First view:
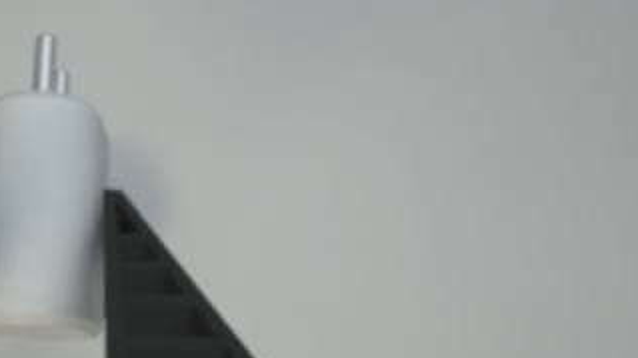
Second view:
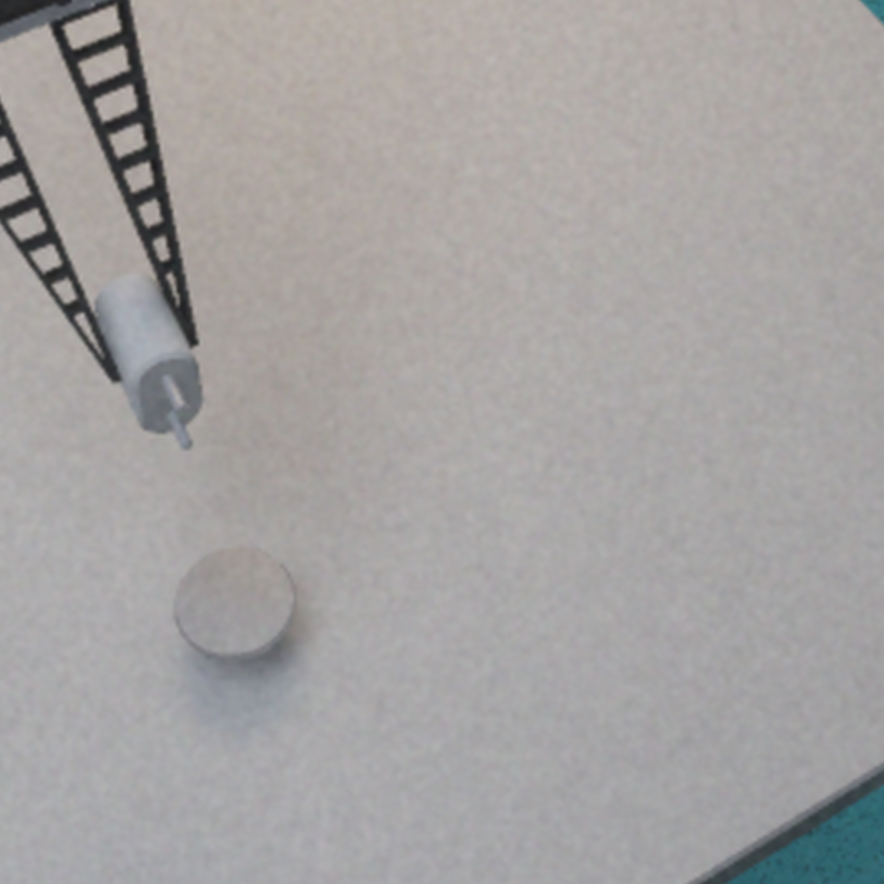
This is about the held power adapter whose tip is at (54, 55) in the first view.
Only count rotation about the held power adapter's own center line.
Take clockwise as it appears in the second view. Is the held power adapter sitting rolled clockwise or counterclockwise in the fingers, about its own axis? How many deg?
Clockwise, 6 deg
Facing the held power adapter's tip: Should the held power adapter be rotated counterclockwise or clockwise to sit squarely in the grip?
Counterclockwise
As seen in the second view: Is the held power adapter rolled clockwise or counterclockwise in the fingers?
Clockwise
